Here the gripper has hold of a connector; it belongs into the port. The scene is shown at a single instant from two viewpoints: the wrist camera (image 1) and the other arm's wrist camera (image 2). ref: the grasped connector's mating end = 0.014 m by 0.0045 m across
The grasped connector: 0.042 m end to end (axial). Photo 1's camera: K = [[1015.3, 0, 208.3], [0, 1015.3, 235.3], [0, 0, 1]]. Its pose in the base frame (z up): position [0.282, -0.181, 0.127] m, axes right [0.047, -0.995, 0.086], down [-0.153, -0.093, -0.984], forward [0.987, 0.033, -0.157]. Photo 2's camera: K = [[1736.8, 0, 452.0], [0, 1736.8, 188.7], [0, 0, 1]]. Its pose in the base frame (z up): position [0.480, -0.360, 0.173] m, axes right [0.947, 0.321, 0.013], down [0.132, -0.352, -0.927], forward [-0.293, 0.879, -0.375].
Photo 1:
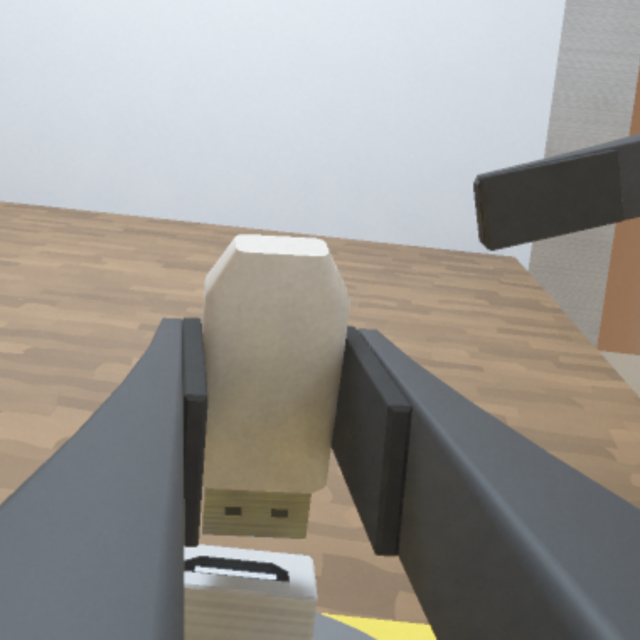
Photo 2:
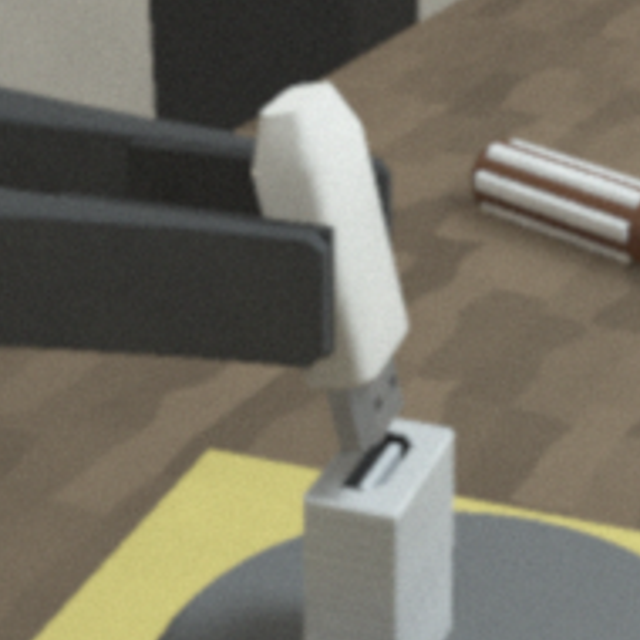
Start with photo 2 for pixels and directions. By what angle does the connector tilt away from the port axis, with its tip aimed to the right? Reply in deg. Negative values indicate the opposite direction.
12

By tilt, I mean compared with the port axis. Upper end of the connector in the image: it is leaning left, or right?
left

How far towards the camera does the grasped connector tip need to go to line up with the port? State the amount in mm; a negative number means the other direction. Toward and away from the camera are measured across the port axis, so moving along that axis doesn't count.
-1.7

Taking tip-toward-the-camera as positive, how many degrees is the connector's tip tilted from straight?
5 degrees

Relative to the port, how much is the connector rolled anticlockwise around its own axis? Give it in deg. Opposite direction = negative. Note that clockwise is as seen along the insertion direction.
4
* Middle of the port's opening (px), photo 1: [236, 567]
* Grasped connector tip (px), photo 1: [252, 527]
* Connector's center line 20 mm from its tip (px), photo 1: [265, 401]
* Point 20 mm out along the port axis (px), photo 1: [249, 428]
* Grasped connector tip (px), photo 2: [376, 425]
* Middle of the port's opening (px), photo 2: [380, 461]
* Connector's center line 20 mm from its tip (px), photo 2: [339, 274]
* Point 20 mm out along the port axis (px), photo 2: [380, 316]
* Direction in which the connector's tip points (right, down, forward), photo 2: [0.21, 0.93, 0.29]
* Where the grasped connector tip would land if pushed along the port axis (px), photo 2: [376, 468]
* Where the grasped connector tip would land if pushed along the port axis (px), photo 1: [248, 568]

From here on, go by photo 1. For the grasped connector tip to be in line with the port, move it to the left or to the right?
Left
